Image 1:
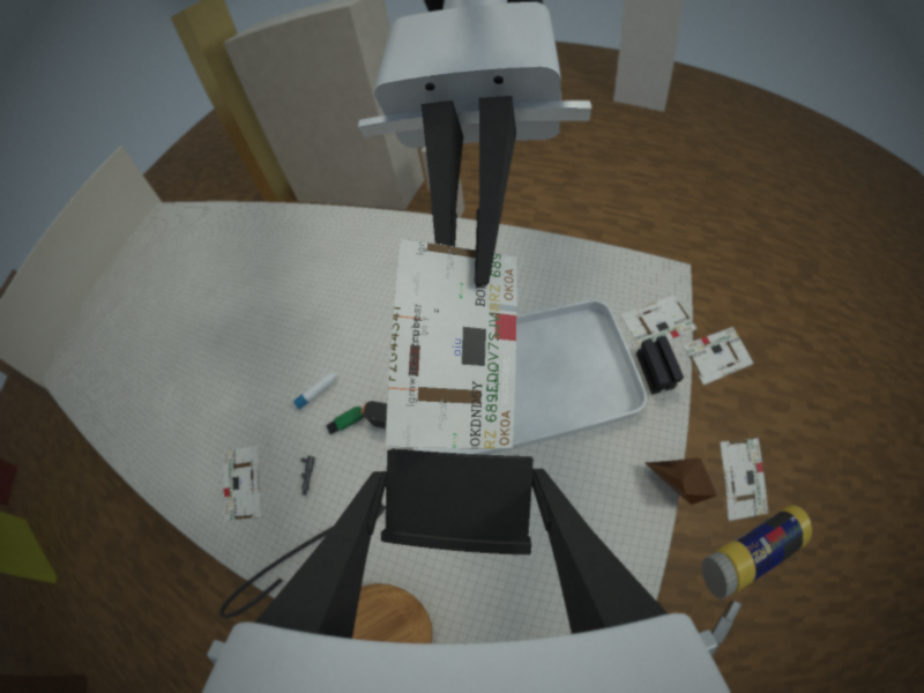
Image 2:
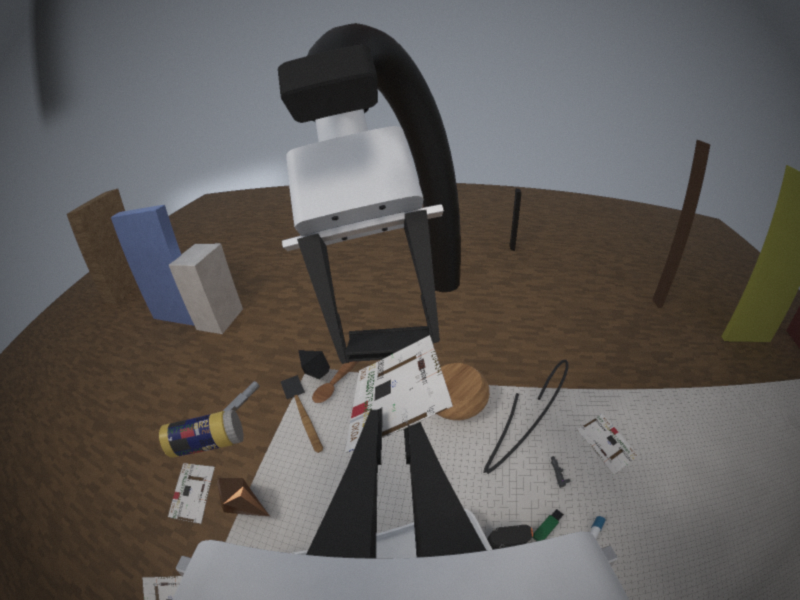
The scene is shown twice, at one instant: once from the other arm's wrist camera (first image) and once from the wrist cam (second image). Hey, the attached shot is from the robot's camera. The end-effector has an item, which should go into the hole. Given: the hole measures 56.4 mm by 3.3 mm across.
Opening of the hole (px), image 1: [459, 454]
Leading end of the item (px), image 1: [451, 448]
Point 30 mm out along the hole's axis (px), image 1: [462, 381]
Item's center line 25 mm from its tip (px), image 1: [454, 387]
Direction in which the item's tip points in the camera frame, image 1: [-0.04, 0.99, -0.15]
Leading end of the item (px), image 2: [394, 354]
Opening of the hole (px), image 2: [389, 355]
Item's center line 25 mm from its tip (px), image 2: [394, 370]
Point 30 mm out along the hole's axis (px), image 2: [389, 375]
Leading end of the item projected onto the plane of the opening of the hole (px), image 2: [393, 352]
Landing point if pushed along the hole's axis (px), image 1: [451, 454]
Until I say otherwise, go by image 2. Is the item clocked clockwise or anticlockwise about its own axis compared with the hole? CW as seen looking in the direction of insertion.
Anticlockwise
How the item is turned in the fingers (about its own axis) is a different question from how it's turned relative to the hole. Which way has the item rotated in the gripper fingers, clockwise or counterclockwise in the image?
Counterclockwise
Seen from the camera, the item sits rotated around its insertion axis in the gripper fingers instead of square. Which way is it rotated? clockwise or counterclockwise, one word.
counterclockwise
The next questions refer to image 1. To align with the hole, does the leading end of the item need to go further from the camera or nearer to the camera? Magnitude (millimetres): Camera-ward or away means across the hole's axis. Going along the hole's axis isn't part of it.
1.1 mm further
